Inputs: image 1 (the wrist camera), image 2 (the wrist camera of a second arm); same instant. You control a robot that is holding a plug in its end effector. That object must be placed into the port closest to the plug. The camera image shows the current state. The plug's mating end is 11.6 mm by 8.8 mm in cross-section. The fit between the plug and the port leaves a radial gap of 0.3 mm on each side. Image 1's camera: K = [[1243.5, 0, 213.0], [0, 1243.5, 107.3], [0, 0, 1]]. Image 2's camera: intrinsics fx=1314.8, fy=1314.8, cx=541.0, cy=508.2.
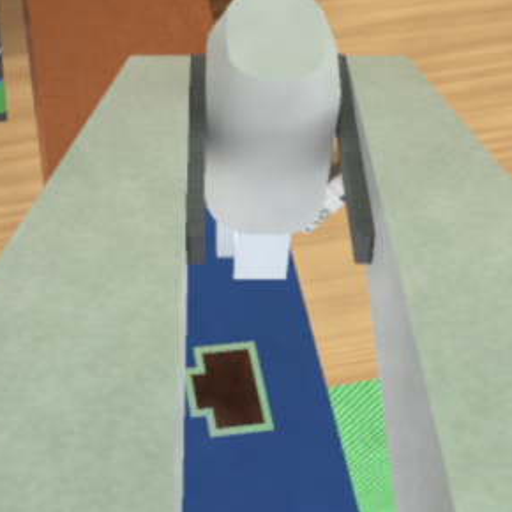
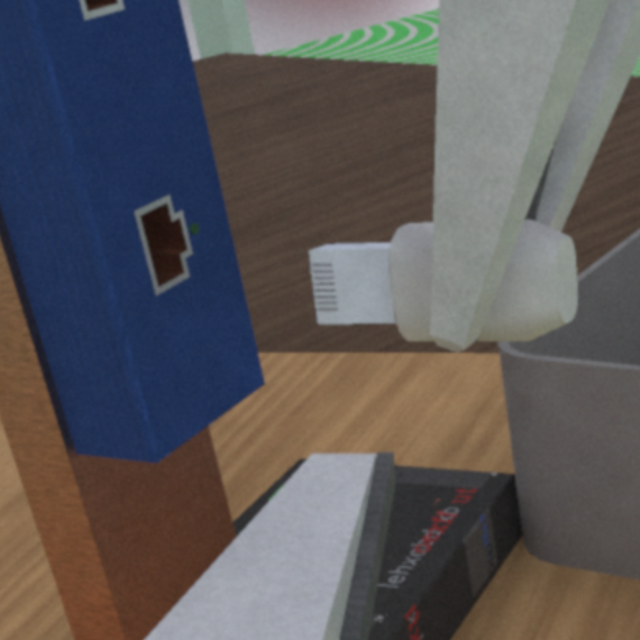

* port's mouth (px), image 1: (232, 387)
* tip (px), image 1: (258, 241)
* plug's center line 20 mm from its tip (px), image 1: (265, 150)
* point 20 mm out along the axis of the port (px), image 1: (253, 318)
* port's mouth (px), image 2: (162, 245)
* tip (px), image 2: (321, 283)
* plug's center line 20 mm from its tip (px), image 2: (437, 281)
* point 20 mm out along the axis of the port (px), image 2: (262, 248)
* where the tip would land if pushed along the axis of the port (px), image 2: (169, 277)
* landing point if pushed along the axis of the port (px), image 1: (227, 354)
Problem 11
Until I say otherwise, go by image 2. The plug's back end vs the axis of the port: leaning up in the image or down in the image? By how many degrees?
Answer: 3 degrees up
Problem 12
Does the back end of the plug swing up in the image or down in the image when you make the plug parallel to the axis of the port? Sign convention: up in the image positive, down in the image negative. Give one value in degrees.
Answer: -3
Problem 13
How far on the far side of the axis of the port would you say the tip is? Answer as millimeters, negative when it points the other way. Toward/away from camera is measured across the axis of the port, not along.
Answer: +1.7
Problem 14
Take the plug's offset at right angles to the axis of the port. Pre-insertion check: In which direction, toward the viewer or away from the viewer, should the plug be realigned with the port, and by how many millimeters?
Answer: Toward the viewer, 1.7 mm
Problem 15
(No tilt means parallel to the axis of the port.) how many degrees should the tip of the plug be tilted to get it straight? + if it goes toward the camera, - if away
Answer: -6°
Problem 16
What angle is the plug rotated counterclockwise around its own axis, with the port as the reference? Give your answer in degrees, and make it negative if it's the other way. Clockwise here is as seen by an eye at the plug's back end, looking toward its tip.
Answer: -10
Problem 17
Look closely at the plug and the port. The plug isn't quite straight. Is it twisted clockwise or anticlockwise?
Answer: clockwise
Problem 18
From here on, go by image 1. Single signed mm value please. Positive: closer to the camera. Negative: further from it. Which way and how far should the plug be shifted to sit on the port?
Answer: 5.1
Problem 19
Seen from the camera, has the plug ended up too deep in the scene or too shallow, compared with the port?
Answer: Too deep
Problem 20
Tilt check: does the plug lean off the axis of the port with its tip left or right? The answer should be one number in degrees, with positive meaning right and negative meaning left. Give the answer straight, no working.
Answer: +6
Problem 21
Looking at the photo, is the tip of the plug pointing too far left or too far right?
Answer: It's pointing too far right.
